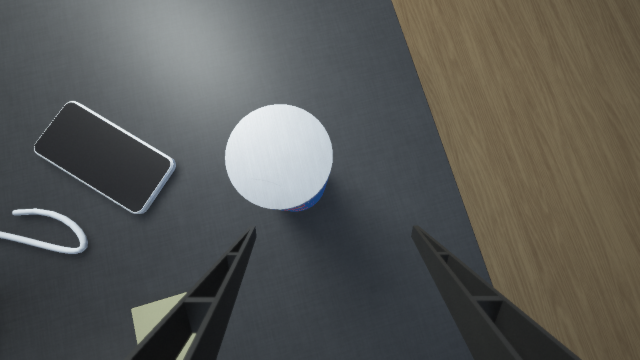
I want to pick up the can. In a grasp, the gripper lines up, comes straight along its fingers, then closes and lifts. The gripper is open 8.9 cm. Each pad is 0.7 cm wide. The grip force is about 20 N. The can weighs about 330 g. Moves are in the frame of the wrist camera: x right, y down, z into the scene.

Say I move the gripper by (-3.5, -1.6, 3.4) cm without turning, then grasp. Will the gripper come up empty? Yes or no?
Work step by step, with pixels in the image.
Open fingertips: (217, 198) and (344, 198)
Their height above the table: 9.6 cm
Way in: clear.
The fingers overlap it by 2.2 cm from their tips.
They meet a corner or a slope.
That's too steep for friction to hold.
Answer: Yes
